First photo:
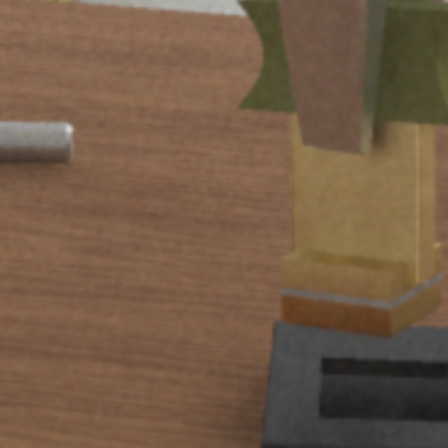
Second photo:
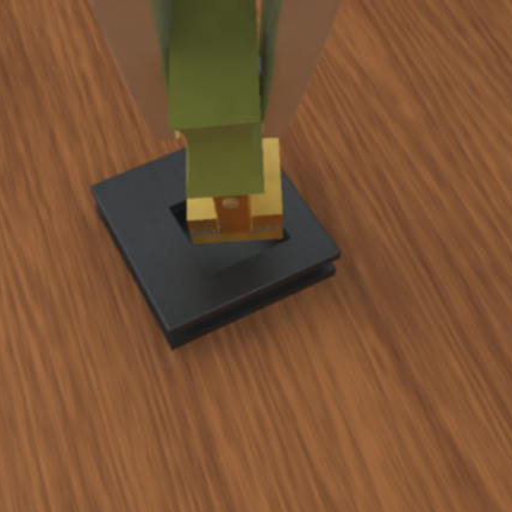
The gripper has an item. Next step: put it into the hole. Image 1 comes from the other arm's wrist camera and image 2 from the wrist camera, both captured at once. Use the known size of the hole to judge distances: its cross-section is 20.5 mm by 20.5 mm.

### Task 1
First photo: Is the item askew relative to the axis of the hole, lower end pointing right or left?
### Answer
right
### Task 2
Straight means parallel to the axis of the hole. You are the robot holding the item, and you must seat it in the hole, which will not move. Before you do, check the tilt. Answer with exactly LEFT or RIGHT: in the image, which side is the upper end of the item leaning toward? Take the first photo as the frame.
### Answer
LEFT
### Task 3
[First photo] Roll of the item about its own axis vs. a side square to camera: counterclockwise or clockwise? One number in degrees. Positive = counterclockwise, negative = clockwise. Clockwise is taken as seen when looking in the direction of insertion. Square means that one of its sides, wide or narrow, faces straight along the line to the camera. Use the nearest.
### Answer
-26.4
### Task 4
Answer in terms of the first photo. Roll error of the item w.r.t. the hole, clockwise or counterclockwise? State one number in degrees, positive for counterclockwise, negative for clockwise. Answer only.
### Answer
-26.9
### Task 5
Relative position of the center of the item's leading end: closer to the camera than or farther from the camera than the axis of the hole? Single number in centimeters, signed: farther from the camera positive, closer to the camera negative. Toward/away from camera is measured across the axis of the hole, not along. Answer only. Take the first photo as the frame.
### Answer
0.0
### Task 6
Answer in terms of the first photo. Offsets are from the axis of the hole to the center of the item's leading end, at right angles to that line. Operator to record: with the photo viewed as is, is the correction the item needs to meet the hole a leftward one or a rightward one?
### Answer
Rightward
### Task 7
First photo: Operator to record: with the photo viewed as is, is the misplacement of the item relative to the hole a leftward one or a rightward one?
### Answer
Leftward
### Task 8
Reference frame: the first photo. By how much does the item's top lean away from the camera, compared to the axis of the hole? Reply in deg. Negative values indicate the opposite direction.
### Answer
7.5
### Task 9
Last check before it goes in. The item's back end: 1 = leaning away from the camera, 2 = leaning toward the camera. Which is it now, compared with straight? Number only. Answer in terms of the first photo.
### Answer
1
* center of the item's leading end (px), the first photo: (362, 315)
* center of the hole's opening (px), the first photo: (387, 388)
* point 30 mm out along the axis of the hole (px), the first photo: (397, 203)
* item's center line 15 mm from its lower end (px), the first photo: (362, 218)
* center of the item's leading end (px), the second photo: (236, 204)
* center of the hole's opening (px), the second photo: (229, 222)
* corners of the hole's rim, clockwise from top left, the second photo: (168, 207), (247, 173), (291, 238), (209, 275)
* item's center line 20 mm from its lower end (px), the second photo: (228, 143)
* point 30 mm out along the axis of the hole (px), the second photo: (231, 123)
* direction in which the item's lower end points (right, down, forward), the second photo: [0.12, 0.32, 0.94]
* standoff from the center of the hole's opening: 1.2 cm
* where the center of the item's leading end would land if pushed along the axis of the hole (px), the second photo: (235, 237)
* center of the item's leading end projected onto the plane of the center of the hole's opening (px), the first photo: (359, 386)
